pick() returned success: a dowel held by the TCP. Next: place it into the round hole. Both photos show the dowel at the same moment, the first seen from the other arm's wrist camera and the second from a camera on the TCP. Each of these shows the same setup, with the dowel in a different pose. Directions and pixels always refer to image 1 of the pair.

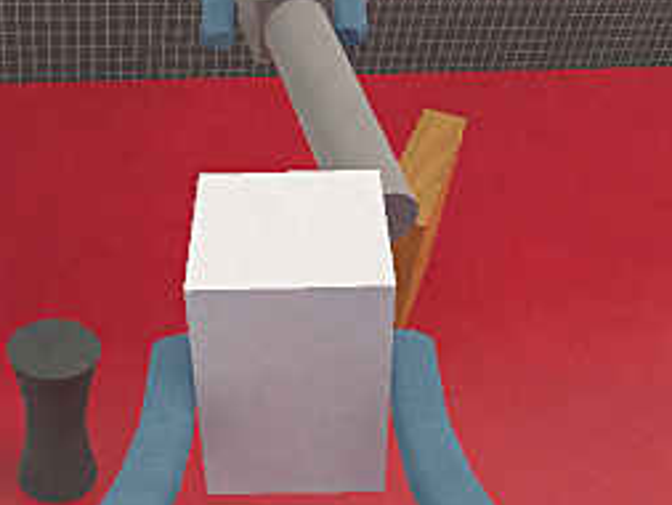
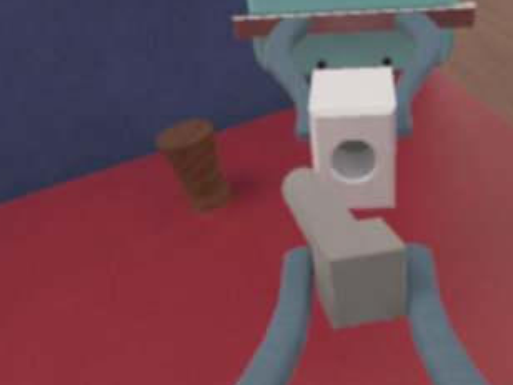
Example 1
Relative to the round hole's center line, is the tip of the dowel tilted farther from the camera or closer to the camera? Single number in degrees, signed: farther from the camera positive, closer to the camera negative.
17
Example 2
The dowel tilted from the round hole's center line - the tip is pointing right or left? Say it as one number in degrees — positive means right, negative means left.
14
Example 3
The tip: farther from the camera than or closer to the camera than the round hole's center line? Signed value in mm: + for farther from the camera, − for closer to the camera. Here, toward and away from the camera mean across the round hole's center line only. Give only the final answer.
1.8
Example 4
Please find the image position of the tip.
(382, 221)

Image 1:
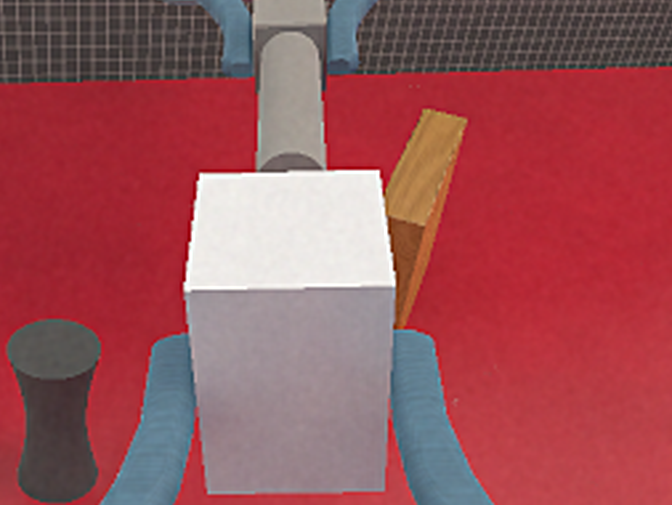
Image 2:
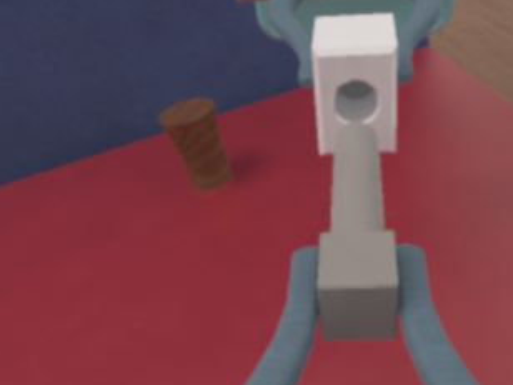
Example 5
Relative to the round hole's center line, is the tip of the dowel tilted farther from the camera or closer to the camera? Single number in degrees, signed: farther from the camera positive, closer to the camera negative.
0
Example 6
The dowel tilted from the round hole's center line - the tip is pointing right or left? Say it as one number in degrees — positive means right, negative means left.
0
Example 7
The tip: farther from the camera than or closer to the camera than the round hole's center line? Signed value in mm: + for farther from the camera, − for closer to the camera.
0.0
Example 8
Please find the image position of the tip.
(291, 185)
